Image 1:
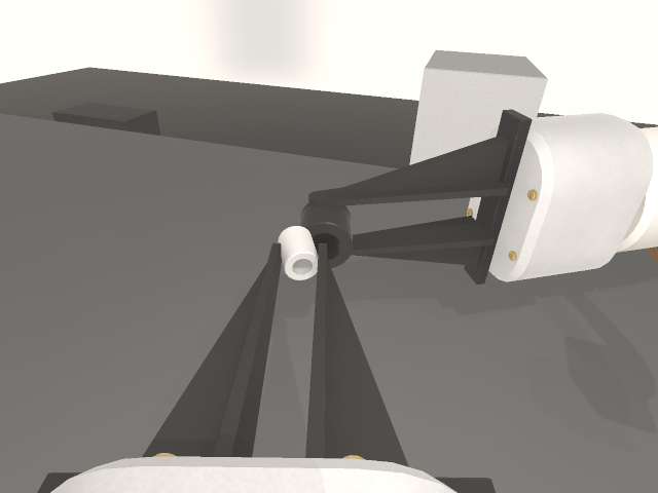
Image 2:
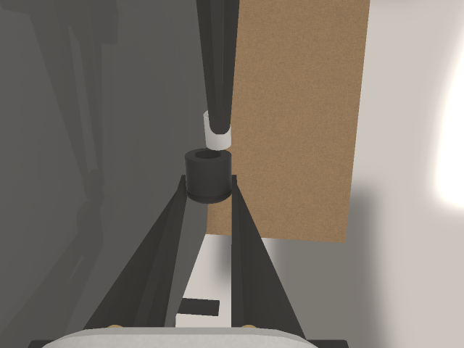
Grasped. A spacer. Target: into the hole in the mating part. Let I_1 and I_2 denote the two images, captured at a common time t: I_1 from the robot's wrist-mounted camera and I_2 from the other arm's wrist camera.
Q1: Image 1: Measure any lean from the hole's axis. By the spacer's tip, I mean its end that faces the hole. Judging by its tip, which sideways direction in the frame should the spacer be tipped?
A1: Right

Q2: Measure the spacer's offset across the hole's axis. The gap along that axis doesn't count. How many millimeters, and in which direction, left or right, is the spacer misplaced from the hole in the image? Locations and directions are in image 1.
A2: 13.0 mm, left

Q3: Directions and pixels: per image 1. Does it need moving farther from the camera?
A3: Yes.

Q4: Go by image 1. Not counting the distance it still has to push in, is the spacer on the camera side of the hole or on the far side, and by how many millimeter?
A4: On the camera side, 4.0 mm.

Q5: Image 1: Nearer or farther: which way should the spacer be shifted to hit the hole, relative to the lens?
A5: Farther
